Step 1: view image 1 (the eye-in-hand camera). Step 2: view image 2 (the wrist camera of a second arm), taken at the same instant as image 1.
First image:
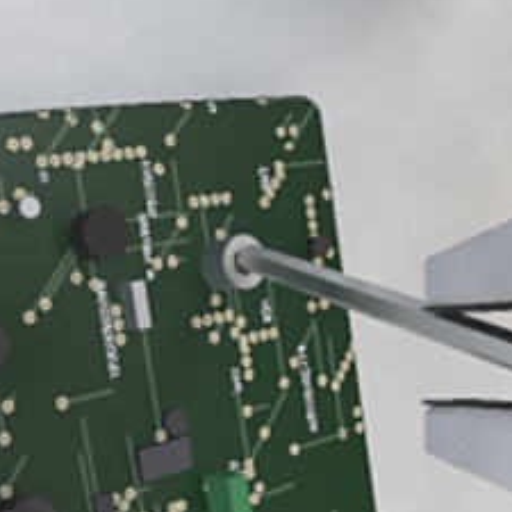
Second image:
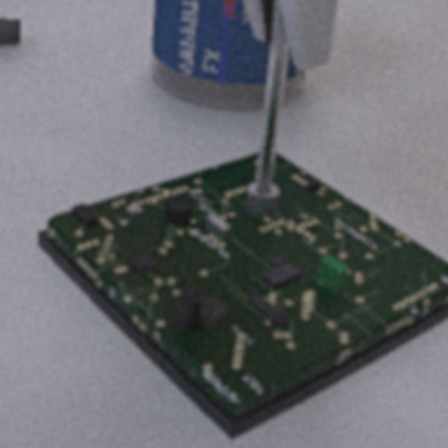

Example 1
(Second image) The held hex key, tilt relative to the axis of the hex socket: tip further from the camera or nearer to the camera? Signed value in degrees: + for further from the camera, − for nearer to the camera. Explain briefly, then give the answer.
If it were straight, the held hex key would be seen about 60° from end-on
It's seen about 43° from end-on
Its back end leans 60 - 43 = 17° nearer to the camera, so its tip points further from the camera
So: 17
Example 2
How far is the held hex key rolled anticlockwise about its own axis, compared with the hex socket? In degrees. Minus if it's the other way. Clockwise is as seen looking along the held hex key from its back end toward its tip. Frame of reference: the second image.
-11
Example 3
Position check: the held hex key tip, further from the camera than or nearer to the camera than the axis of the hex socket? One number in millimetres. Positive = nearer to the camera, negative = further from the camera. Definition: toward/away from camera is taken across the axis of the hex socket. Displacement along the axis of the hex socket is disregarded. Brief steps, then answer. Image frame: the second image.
The second image: tip at [262, 186], hex socket at [263, 189]
The first image: tip at [248, 257], hex socket at [245, 261]
Let g be the gap along the axis, d the offset away from the second image's camera, and s the offset to the right in the second image
s ≈ -0.3 mm
In the second image it looks 0.9 mm out along the axis: 0.86 g + 0.5 d = 0.9
In the first image it looks -0.7 mm across the axis (down is positive): -0.73 d + 0.68 s = -0.7
Solving: g = 0.7 mm, d = 0.7 mm
So: -0.7
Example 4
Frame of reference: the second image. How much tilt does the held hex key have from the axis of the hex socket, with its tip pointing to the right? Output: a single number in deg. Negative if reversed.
0
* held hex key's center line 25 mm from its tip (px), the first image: [331, 286]
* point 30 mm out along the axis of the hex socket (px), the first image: [381, 246]
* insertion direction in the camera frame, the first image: [-0.69, 0.00, 0.72]
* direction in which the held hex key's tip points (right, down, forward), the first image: [-0.54, -0.24, 0.81]
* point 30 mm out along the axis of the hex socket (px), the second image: [277, 92]
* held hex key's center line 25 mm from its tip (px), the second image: [271, 121]
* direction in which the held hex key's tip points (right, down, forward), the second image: [-0.02, 0.68, 0.73]
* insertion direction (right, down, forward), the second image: [-0.08, 0.87, 0.49]
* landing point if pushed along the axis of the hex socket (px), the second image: [262, 188]
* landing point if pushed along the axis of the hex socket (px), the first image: [245, 257]
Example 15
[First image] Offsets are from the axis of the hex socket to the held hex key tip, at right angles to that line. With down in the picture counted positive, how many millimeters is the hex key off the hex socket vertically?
-0.7 mm
